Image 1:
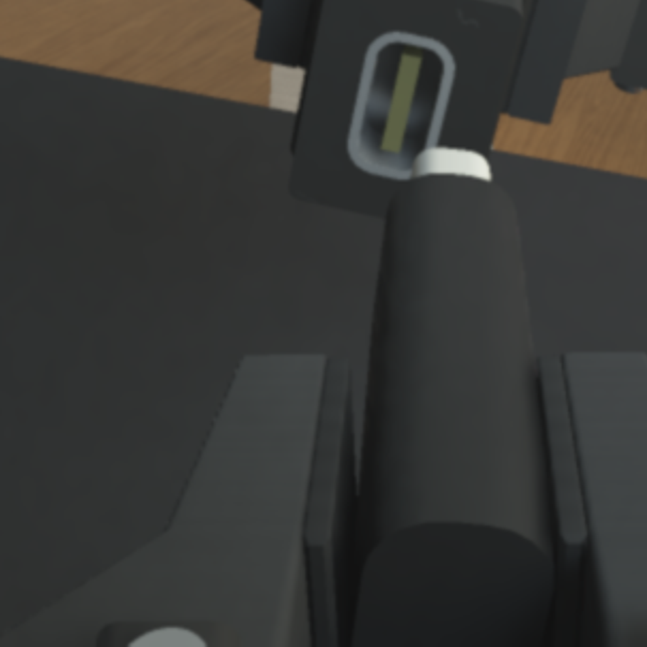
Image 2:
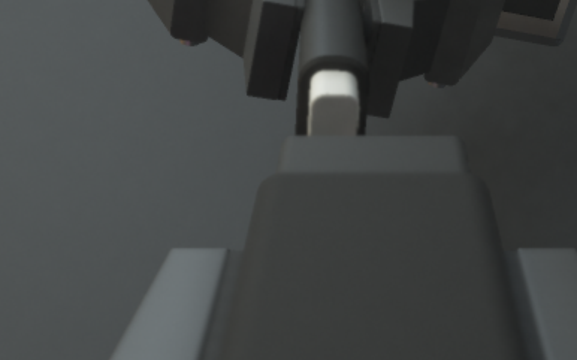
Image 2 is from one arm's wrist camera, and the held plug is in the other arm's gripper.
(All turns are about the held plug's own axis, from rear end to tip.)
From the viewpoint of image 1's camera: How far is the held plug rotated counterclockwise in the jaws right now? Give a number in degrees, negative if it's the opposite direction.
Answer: -8
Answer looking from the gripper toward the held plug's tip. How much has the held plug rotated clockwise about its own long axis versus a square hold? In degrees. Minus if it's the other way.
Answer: 8
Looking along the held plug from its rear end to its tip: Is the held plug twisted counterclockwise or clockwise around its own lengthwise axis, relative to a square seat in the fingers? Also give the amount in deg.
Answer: Clockwise, 8°
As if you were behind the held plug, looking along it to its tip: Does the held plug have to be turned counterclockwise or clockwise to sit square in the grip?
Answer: Counterclockwise
